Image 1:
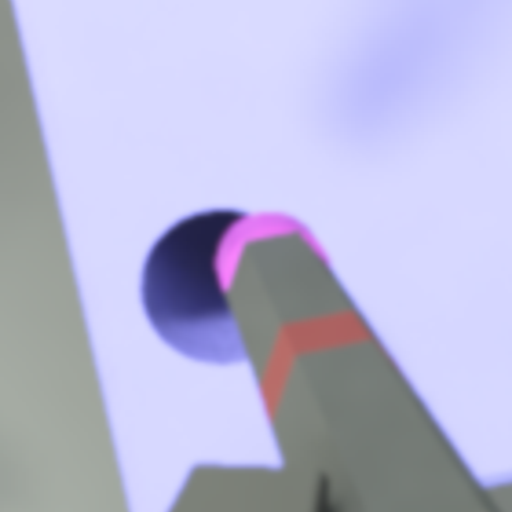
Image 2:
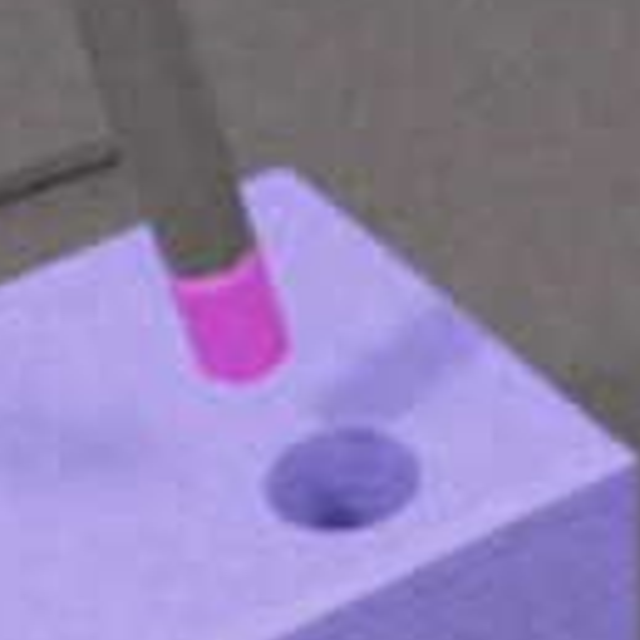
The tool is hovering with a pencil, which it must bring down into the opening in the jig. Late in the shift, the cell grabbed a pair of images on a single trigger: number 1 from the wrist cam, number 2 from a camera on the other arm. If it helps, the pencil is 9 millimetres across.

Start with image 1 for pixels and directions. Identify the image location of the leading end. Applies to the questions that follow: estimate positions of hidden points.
[269, 261]

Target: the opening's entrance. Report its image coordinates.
[222, 287]

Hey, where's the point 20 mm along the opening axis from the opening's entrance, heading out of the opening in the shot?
[215, 352]

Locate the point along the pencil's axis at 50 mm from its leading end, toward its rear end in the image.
[323, 367]

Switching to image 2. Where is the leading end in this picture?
[247, 361]

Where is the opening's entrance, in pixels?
[342, 479]

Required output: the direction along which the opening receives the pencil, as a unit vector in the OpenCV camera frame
[0.07, 0.64, 0.77]

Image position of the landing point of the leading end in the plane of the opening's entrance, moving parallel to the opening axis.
[265, 471]

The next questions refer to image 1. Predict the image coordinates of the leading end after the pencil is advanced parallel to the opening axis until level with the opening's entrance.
[270, 222]

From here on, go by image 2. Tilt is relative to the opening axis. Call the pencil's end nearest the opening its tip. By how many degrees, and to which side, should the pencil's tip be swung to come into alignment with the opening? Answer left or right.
8 degrees, left

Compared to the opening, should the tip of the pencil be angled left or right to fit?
Left.

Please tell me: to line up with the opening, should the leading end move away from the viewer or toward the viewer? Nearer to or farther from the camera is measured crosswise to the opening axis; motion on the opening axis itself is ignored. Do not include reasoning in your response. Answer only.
toward

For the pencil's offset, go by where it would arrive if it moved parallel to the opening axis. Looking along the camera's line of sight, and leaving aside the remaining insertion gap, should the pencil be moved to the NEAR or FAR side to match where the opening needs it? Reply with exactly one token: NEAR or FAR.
NEAR

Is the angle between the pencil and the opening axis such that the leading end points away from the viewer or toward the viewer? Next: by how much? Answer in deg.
toward, 3°

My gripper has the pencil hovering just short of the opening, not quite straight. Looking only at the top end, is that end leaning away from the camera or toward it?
Away from the camera.
